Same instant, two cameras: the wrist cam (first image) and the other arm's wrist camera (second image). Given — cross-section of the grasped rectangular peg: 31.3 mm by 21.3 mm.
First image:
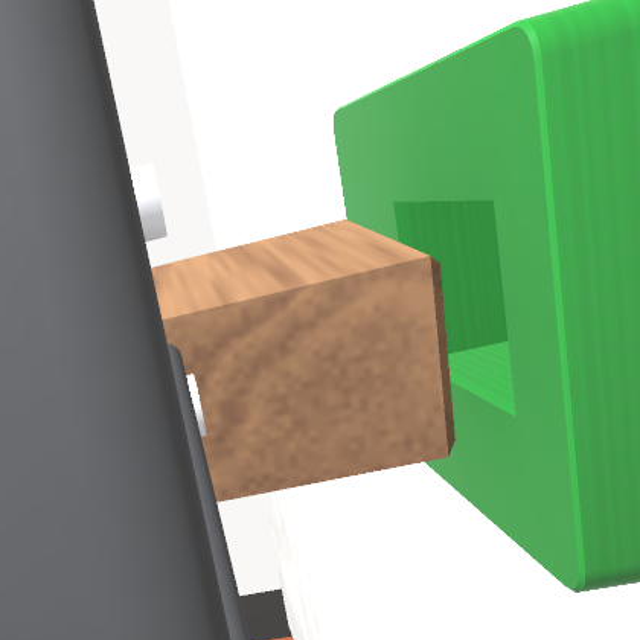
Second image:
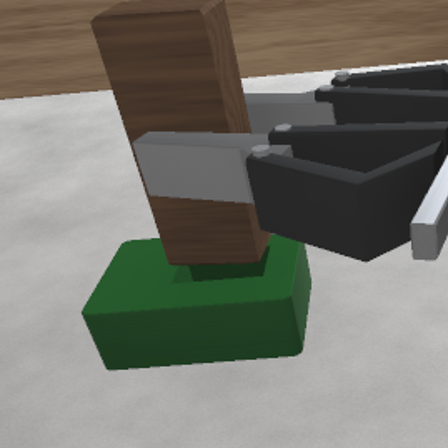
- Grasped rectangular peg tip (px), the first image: (401, 322)
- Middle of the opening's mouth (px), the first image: (446, 295)
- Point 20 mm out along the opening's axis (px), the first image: (273, 335)
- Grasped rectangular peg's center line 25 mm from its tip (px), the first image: (188, 370)
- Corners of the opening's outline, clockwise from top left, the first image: (393, 202), (493, 200), (516, 417), (414, 361)
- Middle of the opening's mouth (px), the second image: (222, 264)
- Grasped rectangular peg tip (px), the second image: (223, 250)
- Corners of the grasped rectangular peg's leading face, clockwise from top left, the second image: (191, 239), (269, 236), (257, 263), (174, 265)
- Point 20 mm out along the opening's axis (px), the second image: (208, 211)
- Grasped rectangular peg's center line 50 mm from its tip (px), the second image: (183, 101)
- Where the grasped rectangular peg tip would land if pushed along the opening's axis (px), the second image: (226, 265)
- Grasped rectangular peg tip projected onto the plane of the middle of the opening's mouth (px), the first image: (454, 310)
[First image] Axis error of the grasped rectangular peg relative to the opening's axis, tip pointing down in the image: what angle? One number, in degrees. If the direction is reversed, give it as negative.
0
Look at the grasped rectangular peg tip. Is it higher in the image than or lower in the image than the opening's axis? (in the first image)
Lower
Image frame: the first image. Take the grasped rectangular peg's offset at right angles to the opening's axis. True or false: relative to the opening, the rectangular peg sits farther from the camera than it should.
False
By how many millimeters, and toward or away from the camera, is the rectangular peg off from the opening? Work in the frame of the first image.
1.6 mm toward the camera.
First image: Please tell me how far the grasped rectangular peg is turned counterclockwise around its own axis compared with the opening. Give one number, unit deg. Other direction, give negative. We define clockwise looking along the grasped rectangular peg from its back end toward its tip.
-6
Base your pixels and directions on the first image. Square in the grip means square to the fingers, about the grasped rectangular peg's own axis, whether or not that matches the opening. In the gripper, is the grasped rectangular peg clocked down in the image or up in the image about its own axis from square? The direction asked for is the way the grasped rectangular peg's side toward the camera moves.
Up
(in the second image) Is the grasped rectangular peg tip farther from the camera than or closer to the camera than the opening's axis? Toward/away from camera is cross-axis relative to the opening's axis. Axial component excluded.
Closer
